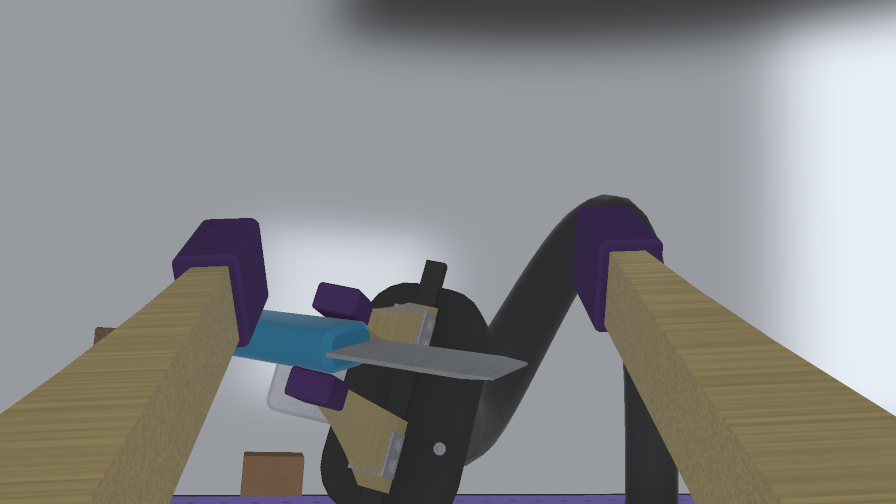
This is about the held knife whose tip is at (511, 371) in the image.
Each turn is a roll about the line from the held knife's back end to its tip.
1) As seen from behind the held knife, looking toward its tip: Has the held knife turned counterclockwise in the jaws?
no
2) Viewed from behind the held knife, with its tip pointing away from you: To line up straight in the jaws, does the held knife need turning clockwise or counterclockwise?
counterclockwise
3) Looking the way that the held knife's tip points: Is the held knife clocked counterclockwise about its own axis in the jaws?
no
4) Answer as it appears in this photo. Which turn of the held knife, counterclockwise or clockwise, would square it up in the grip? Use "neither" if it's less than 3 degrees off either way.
clockwise
